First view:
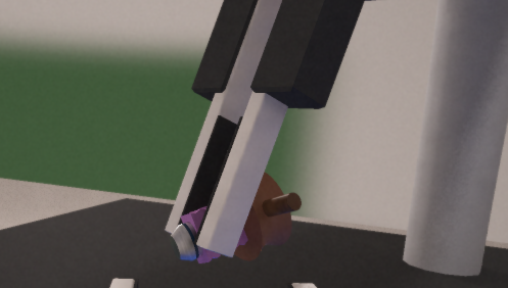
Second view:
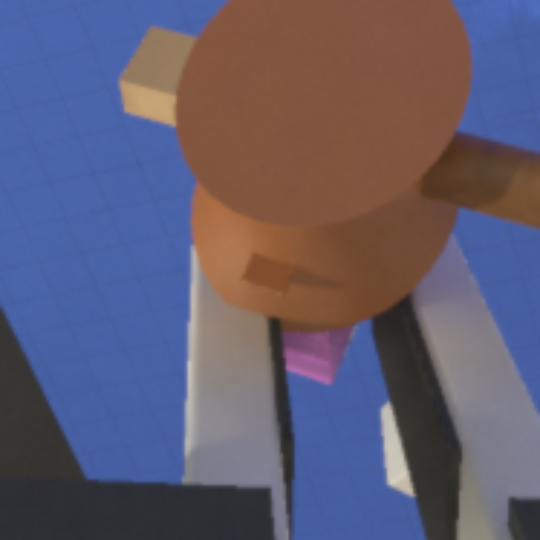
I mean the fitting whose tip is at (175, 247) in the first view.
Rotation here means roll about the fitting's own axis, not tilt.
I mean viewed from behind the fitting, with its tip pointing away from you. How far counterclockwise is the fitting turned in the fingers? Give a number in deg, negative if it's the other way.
-22.1
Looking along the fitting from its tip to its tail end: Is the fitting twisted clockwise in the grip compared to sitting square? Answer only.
no
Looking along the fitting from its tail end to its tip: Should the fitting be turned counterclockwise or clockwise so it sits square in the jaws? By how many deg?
22.1° counterclockwise
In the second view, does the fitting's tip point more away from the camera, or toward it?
away
